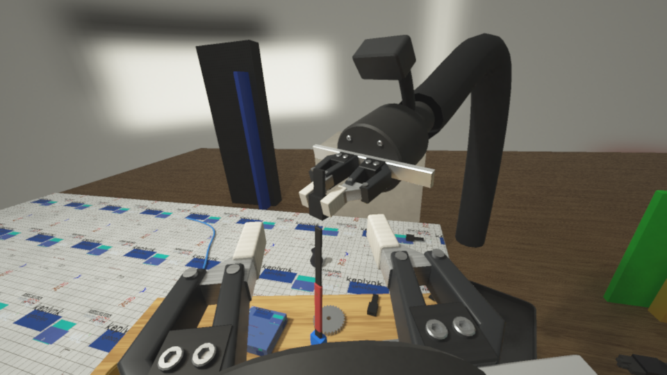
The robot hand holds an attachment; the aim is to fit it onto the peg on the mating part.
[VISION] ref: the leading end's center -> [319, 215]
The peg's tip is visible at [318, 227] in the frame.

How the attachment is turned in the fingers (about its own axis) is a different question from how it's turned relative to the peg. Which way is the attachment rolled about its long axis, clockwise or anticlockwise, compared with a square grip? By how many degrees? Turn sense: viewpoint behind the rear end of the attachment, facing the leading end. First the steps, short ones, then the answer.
Across its leading end, its midline runs from [313, 212] to [326, 218]
Square in the fingers, that would run from [313, 212] to [326, 218]
So it's rolled about 0°
So: 0 degrees
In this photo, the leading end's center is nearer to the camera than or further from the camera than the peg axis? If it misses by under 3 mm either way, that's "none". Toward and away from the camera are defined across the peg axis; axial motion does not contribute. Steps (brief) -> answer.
Leading end at [319, 215], peg at [318, 227]
Gap along the axis ≈ 10.9 mm
Pushed straight on, it lands at [319, 226]
Its miss has a component of 0.8 px further from the camera
Scale that way ≈ 0.69 px/mm
Offset = 0.8 / 0.69 = 1.2 mm
So: none
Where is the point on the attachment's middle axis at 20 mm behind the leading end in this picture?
[319, 194]
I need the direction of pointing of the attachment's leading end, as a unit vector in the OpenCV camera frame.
[-0.01, 0.92, 0.39]
